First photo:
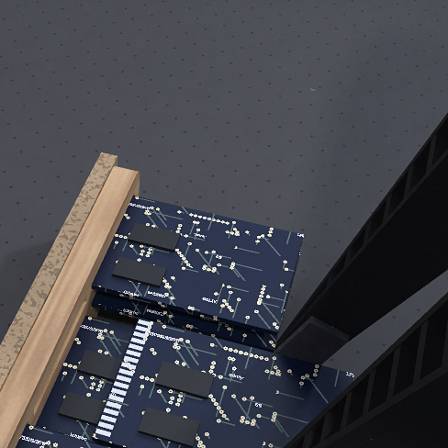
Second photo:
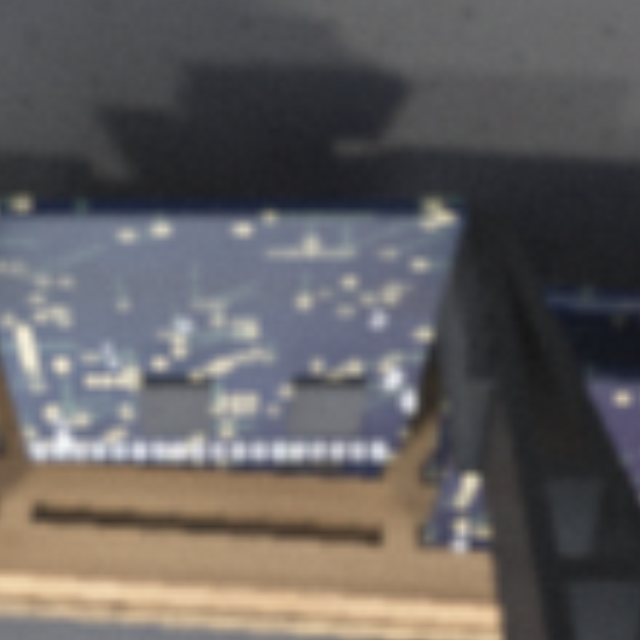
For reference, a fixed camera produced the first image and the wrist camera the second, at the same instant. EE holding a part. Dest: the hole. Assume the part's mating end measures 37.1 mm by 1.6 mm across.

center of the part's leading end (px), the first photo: (116, 376)
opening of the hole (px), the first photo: (61, 351)
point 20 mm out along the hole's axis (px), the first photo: (138, 372)
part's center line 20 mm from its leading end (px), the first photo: (194, 398)
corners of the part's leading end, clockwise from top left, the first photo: (138, 317), (138, 321), (91, 440), (91, 437)
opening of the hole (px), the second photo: (206, 522)
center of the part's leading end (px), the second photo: (212, 451)
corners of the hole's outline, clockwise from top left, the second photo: (31, 498), (384, 521), (383, 546), (29, 523)
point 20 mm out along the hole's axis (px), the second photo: (205, 463)
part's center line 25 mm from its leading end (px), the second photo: (212, 360)
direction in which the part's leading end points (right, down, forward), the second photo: [0.00, 0.44, 0.90]
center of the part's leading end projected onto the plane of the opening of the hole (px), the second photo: (212, 494)
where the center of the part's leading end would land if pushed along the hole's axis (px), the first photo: (61, 361)

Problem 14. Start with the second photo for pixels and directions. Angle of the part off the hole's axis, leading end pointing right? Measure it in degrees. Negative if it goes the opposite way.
0

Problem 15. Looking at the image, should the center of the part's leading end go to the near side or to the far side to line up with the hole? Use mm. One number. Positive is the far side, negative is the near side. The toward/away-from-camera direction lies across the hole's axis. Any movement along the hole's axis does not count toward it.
-3.1

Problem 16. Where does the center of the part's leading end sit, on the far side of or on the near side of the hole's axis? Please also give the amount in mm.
far side, 3.1 mm

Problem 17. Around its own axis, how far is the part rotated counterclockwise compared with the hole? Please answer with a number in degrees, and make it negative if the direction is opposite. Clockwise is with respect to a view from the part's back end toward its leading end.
4
